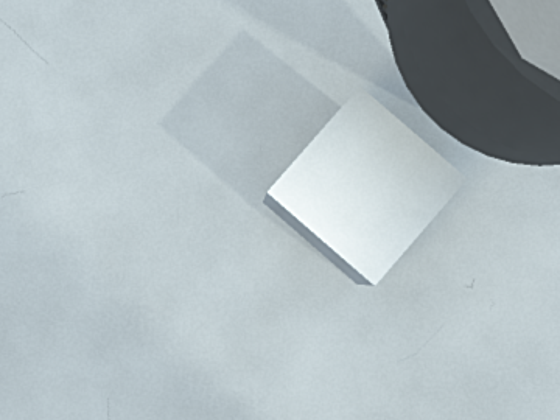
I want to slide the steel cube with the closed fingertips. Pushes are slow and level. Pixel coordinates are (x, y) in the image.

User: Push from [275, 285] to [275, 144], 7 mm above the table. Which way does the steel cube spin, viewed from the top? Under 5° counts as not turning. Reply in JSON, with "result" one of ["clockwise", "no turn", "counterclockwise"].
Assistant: {"result": "clockwise"}
